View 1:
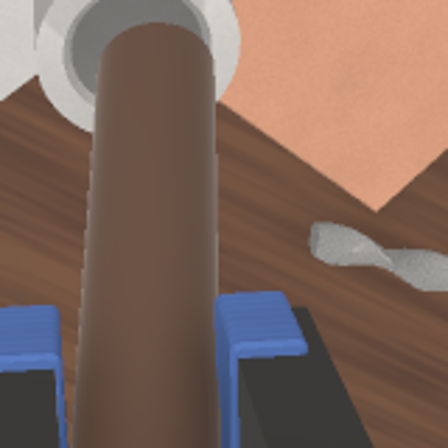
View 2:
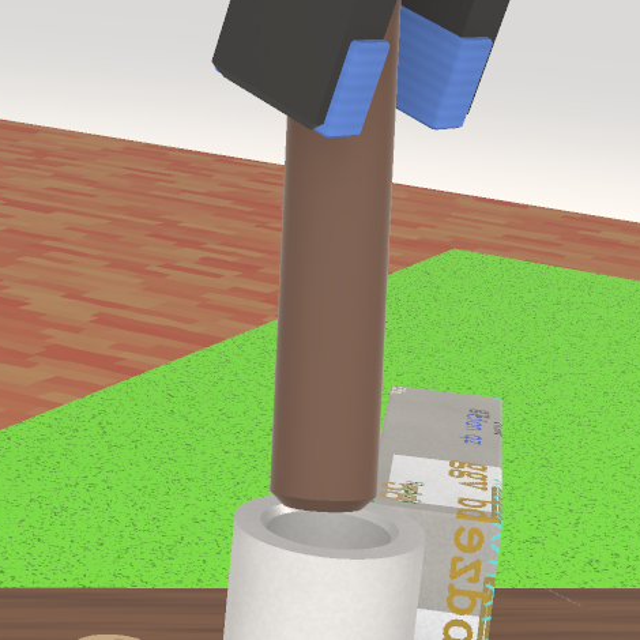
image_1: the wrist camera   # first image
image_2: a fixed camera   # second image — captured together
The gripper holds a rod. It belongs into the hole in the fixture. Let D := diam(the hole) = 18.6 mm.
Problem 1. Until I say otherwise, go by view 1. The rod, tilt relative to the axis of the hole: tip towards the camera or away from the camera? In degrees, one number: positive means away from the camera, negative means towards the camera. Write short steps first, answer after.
Tip at (156, 61)
50 mm back along its center line: (148, 324)
If it were straight, that would be at (193, 274)
The difference has a component of 46.3 px away from the camera
At about 6.96 px/mm, that's 46.3 / 6.96 = 6.7 mm
Its tail end leans asin(6.7 / 50) = 8° that way, so its tip points towards the camera
So: -8

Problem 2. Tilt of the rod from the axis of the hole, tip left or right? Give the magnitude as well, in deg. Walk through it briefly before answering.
Tip at (156, 61)
50 mm back along its center line: (148, 324)
If it were straight, that would be at (193, 274)
The difference has a component of 53.2 px left
At about 8.94 px/mm, that's 53.2 / 8.94 = 6.0 mm
Its tail end leans asin(6.0 / 50) = 7° that way, so its tip points right
So: right, 7°

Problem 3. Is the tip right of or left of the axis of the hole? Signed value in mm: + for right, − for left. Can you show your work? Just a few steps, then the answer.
Tip at (156, 61), hole at (137, 52)
Gap along the axis ≈ 3.5 mm
Pushed straight in, it lands at (153, 49)
Its miss has a component of 17.0 px right
Scale that way ≈ 7.22 px/mm
Offset = 17.0 / 7.22 = 2.4 mm
So: 2.4
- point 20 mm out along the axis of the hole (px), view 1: (148, 124)
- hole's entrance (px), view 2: (329, 524)
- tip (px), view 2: (322, 505)
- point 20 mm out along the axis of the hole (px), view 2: (342, 396)
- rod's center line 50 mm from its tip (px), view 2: (338, 168)
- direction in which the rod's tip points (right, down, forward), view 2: [-0.04, 1.00, 0.04]
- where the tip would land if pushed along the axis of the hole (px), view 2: (320, 528)
